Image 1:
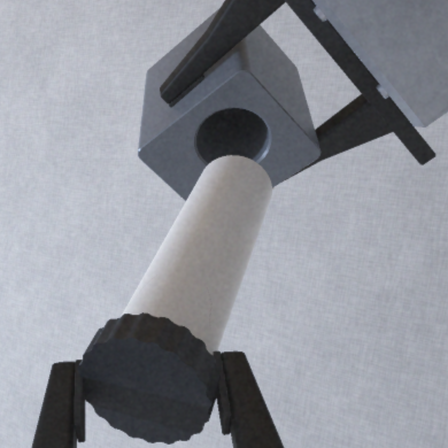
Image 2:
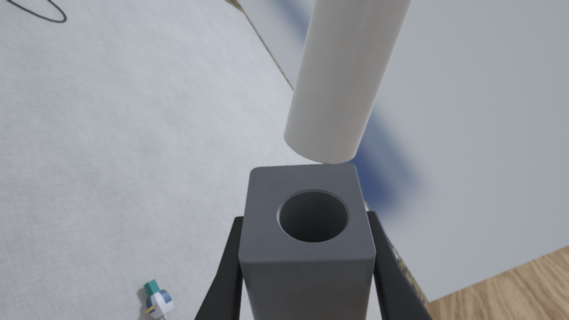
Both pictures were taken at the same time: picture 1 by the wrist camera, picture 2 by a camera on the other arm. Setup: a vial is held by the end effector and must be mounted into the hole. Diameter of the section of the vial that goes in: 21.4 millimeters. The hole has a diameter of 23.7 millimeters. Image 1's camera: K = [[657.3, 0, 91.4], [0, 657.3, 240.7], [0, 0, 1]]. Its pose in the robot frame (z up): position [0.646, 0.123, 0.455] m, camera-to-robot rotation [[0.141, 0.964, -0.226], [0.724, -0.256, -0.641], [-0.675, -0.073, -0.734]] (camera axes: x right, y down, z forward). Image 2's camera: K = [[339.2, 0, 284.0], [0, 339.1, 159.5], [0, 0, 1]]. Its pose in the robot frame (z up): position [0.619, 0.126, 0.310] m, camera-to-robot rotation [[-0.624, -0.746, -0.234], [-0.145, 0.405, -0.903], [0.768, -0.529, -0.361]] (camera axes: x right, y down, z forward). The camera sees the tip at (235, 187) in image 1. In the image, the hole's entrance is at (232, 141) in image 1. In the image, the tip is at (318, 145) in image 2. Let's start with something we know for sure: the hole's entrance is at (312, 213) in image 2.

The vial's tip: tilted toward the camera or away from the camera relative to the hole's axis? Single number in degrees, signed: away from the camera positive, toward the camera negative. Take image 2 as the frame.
-7

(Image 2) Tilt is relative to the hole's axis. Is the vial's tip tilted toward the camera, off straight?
Yes.

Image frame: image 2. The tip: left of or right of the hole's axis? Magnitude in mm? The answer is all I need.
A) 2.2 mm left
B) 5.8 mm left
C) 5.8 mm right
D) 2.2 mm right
D

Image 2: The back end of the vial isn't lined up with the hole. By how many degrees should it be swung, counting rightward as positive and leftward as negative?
-15°

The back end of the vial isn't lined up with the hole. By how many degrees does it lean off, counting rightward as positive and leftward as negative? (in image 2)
+15°
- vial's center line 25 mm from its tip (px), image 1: (216, 229)
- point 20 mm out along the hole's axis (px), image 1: (235, 175)
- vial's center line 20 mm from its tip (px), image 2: (338, 79)
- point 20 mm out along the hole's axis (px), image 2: (311, 168)
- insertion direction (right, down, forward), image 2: [0.07, 0.79, 0.61]
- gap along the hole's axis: 29.6 mm
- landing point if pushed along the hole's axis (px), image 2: (319, 215)
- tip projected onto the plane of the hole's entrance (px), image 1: (230, 135)
